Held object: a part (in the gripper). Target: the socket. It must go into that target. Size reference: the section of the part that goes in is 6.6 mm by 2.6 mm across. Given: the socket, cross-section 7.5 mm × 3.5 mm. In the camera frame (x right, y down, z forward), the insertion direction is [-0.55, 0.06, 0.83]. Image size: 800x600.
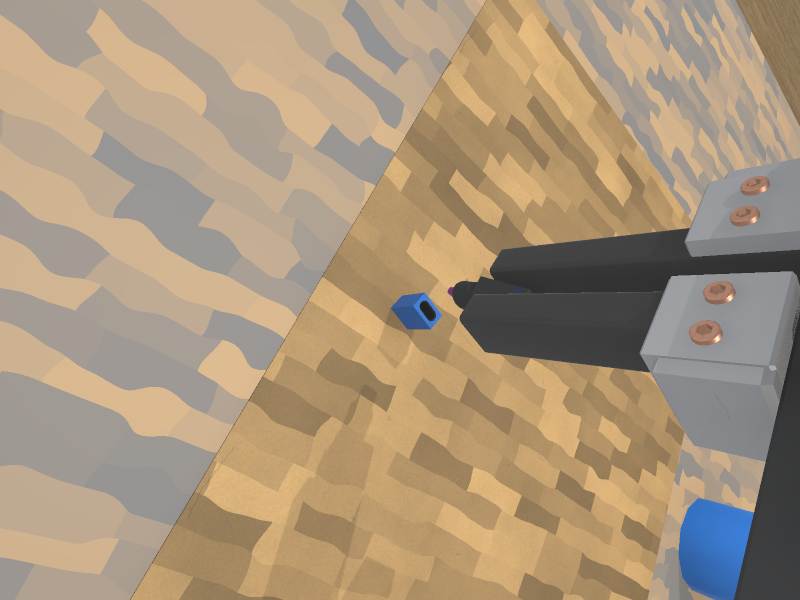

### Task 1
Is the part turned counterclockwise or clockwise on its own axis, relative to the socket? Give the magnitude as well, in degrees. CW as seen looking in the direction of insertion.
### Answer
Counterclockwise, 17°
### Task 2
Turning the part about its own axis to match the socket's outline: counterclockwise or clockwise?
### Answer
Clockwise
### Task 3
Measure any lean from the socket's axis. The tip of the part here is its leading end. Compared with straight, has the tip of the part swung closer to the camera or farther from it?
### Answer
farther
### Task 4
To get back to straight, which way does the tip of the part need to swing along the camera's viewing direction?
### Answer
Toward the camera
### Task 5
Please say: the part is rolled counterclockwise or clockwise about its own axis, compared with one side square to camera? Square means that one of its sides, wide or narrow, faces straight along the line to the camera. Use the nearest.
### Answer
Clockwise
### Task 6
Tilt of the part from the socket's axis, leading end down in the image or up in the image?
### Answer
Up
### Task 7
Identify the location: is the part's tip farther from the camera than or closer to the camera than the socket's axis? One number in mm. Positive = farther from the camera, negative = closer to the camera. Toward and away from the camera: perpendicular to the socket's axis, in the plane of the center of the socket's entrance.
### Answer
-1.7
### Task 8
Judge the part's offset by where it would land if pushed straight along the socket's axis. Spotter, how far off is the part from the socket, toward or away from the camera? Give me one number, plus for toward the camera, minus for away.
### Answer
+1.7 mm
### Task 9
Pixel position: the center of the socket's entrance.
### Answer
[427, 310]
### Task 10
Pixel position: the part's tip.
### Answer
[455, 294]
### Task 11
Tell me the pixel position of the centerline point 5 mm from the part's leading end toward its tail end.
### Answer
[463, 295]
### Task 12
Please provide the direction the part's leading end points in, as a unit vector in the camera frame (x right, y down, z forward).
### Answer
[-0.41, -0.06, 0.91]
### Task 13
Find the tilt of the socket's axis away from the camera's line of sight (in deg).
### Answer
37°
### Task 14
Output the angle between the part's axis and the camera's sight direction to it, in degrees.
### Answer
31°
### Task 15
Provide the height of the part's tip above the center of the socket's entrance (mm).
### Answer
17.5 mm
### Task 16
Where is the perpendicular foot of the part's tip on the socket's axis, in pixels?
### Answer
[460, 308]
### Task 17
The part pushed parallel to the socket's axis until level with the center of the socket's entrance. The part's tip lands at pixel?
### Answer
[422, 298]
